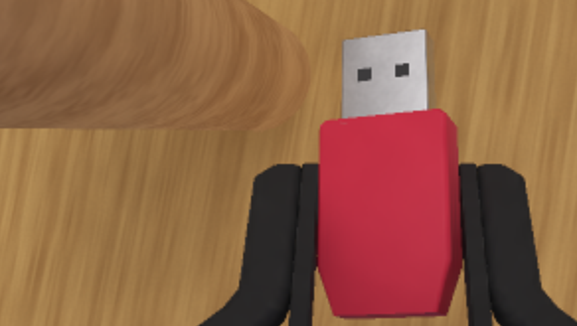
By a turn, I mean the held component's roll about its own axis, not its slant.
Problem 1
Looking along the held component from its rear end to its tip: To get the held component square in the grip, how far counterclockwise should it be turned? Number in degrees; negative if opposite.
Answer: -18

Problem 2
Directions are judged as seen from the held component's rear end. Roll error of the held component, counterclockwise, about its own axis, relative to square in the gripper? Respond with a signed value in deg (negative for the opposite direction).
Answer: +18

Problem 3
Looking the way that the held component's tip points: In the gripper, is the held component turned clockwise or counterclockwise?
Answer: Counterclockwise

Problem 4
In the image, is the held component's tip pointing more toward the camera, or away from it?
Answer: Away
